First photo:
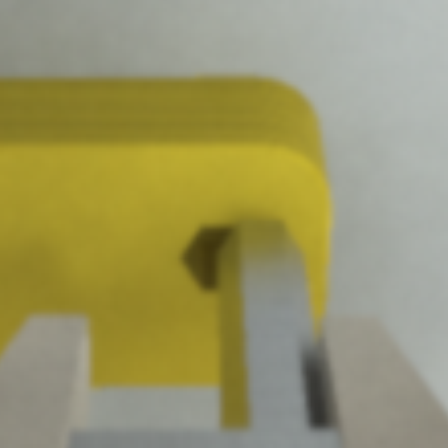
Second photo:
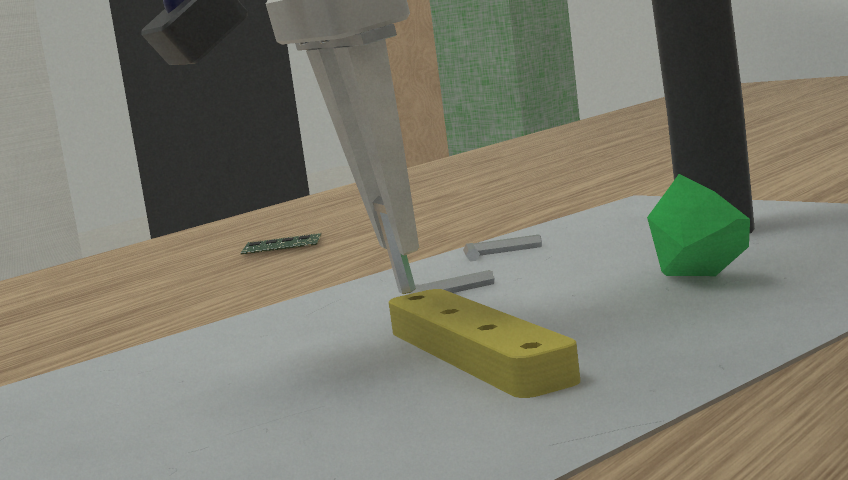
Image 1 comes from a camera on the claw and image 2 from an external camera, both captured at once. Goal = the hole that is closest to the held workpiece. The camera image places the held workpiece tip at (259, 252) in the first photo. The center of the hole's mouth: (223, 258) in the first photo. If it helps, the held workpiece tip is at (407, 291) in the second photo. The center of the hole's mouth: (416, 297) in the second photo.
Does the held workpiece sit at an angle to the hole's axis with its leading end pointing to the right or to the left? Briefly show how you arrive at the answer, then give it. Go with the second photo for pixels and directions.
Leading end at (407, 291)
50 mm back along its center line: (384, 206)
If it were straight, that would be at (395, 203)
The difference has a component of 11.7 px to the left
At about 1.83 px/mm, that's 11.7 / 1.83 = 6.4 mm
Its tail end leans asin(6.4 / 50) = 7° that way, so its leading end points to the right
Final answer: Right
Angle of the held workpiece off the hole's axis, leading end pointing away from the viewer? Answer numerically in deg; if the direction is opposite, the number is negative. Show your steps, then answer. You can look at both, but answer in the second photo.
If it were straight, the held workpiece would be seen about 77° from end-on
It's seen about 74° from end-on
Its tail end leans 77 - 74 = 3° toward the viewer, so its leading end points away from the viewer
Final answer: 3
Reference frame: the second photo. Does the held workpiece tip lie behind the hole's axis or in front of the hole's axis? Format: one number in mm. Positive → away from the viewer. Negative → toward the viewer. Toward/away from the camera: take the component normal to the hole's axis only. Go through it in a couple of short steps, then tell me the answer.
The second photo: leading end at (407, 291), hole at (416, 297)
The first photo: leading end at (259, 252), hole at (223, 258)
Let g be the gap along the axis, d the offset away from the second photo's camera, and s the offset to the right in the second photo
s ≈ -4.3 mm
In the second photo it looks 4.2 mm out along the axis: 0.97 g + 0.23 d = 4.2
In the first photo it looks 4.2 mm across the axis (right is positive): 0.92 d - 0.4 s = 4.2
Solving: g = 3.7 mm, d = 2.7 mm
Final answer: 2.7
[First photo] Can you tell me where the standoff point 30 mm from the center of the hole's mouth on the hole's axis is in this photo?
(227, 412)
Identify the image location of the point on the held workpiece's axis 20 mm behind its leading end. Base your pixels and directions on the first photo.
(266, 328)
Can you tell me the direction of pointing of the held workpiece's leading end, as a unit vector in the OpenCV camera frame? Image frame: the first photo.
[0.00, -0.44, 0.90]
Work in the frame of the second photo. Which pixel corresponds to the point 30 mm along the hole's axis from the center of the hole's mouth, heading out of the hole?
(409, 245)
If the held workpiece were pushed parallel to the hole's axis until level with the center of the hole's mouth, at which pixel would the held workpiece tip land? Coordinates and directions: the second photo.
(408, 297)
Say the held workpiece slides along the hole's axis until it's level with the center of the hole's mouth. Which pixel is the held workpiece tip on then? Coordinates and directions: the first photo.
(258, 235)
